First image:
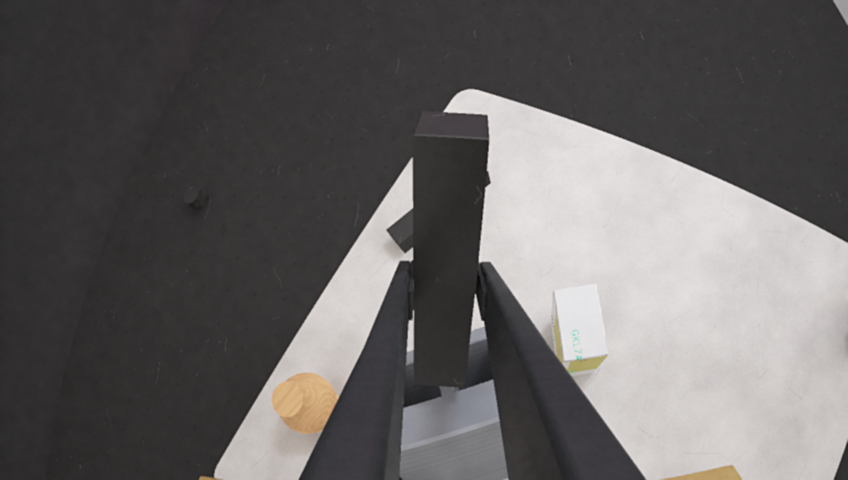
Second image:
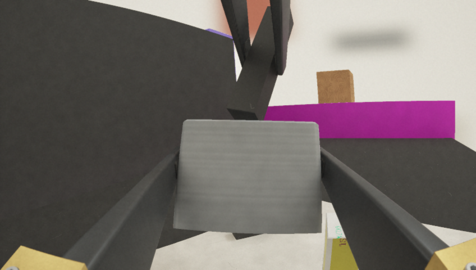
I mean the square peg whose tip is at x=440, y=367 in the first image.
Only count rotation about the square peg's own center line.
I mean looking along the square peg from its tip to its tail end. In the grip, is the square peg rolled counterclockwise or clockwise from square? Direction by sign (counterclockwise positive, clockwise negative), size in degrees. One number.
5
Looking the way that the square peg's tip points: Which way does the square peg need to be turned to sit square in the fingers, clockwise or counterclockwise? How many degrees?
Counterclockwise, 5°
